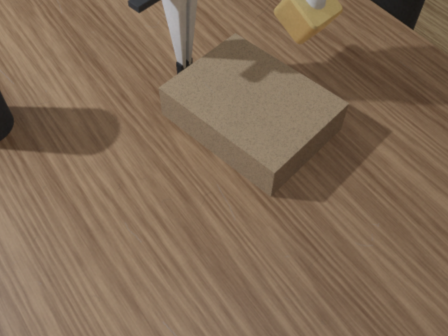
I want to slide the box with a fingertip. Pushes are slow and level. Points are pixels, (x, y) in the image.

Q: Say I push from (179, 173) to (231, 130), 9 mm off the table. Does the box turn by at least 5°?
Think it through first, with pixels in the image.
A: In the image, it goes mostly right.
The center of mass is at (251, 108). Projected to the push's height, it's at (251, 114).
The push's line passes through the center of mass.
Pushing right, through the center of mass, slides it with almost no turn.
Answer: No.
